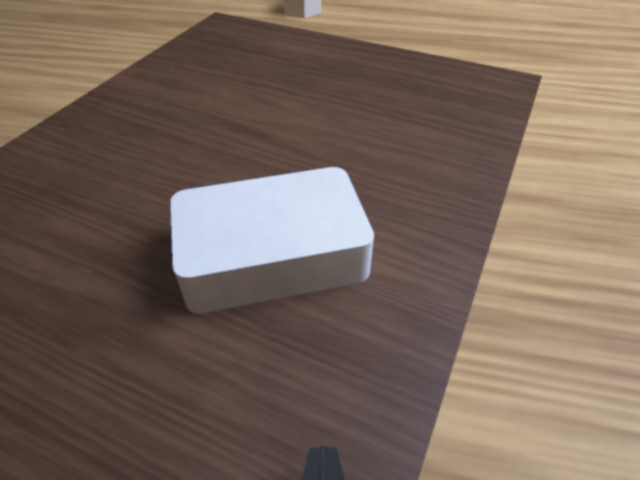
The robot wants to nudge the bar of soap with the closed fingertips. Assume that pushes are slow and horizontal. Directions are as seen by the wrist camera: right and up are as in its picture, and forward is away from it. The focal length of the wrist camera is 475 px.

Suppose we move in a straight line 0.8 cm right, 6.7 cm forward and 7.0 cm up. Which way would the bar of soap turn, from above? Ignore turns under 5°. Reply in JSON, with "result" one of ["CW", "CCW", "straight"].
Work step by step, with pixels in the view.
The push goes from (323, 463) to (340, 241).
In the view, it goes mostly up.
The center of mass is at (270, 235).
The push's line passes right of the center of mass.
Pushing up, right of the center of mass, turns it counterclockwise.
Answer: {"result": "CCW"}

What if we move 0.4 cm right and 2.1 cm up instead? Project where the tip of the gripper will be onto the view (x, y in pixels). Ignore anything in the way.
(337, 397)
